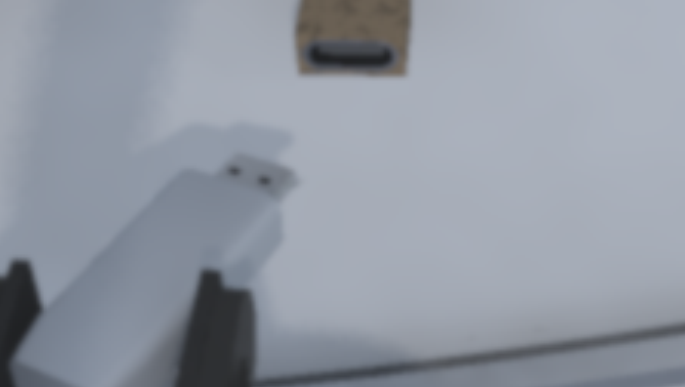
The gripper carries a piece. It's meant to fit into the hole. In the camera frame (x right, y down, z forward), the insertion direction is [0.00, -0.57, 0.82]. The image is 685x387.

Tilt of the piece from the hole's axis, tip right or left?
Right
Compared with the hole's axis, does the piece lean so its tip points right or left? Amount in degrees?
Right, 23°
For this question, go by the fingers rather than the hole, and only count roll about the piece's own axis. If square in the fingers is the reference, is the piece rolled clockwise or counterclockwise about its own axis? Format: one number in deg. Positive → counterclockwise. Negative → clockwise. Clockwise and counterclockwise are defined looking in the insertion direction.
-1
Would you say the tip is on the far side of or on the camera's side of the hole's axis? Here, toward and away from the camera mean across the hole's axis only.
Far side
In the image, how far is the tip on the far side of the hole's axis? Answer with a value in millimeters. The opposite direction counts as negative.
14.8
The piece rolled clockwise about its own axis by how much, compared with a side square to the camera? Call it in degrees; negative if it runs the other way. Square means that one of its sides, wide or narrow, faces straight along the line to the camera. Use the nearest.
-35
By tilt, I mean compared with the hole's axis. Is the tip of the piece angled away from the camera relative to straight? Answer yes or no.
yes
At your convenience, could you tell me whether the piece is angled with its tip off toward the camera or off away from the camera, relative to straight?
Away
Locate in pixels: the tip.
(265, 168)
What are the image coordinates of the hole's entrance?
(350, 55)
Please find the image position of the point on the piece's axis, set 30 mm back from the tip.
(109, 341)
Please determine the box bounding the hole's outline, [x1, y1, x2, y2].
[308, 43, 392, 67]
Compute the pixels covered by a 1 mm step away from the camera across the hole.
7.4
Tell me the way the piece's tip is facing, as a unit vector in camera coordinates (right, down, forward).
[0.37, -0.42, 0.83]
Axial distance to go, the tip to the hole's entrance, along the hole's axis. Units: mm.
3.4 mm
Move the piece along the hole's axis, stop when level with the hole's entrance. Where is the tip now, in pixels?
(269, 146)
